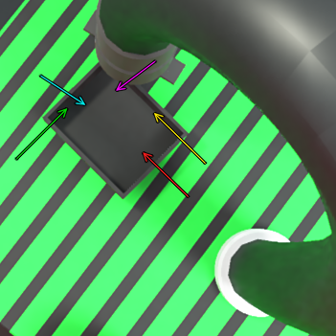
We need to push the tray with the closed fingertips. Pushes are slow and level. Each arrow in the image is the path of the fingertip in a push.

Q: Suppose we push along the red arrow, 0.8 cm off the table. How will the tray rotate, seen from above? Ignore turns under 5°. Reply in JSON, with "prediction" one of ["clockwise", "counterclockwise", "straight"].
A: {"prediction": "straight"}
